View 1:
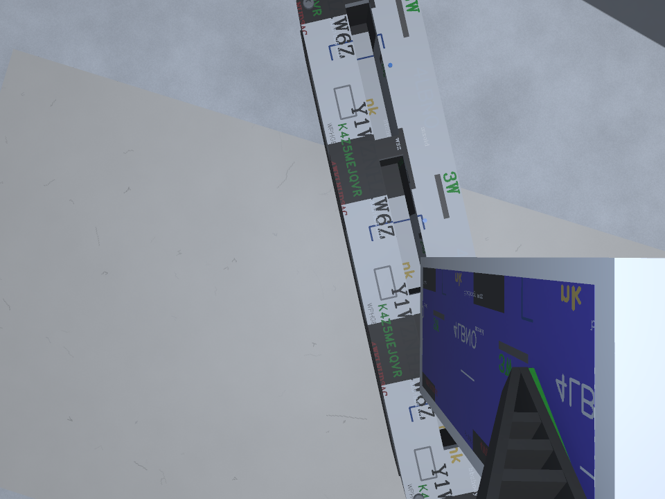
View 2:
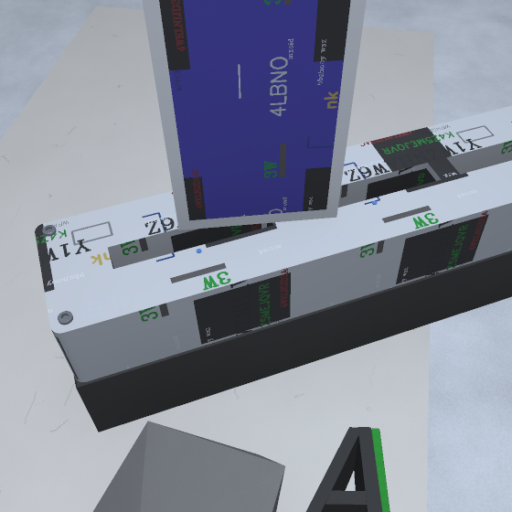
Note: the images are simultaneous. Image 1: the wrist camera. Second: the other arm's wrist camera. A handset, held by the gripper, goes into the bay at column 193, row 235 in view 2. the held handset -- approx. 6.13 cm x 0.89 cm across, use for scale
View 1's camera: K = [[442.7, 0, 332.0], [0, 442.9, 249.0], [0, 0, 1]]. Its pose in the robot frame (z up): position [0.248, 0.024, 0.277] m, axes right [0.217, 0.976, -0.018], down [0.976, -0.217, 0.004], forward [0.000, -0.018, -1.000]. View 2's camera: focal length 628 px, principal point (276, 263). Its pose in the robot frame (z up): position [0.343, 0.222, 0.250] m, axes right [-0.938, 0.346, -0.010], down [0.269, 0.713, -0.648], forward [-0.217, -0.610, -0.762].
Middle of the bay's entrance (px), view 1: (440, 379)
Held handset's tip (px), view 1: (429, 324)
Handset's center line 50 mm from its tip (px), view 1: (465, 347)
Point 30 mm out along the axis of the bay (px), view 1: (458, 402)
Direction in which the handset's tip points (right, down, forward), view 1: [-0.02, 0.02, 1.00]
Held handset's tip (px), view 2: (257, 215)
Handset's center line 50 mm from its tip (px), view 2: (256, 111)
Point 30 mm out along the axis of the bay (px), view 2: (183, 177)
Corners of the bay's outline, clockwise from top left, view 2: (107, 247), (266, 205), (276, 224), (113, 269)
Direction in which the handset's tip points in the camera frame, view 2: [-0.02, 0.62, 0.79]
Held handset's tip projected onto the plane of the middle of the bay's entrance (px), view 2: (257, 218)
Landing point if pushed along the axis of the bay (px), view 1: (428, 323)
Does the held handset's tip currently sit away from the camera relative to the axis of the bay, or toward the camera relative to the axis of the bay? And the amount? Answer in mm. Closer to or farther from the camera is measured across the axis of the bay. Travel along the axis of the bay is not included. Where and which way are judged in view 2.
Away, 5.7 mm
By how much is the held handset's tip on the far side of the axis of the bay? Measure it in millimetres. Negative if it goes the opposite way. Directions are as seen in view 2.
5.7
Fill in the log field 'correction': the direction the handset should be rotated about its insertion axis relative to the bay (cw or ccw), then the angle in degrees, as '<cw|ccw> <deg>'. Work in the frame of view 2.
ccw 13
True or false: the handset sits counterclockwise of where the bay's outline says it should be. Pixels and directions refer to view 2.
False.
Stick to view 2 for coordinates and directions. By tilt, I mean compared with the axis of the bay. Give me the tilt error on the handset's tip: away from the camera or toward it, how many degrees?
Away from the camera, 2°
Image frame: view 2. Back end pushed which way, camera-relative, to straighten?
Away from the camera.
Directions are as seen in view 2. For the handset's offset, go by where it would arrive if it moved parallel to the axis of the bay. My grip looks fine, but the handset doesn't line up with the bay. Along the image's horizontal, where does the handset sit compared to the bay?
To the right of it.
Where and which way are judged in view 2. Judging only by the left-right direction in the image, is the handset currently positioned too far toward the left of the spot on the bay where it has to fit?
No
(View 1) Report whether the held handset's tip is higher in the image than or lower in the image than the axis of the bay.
Higher
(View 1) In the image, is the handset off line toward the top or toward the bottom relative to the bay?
Toward the top
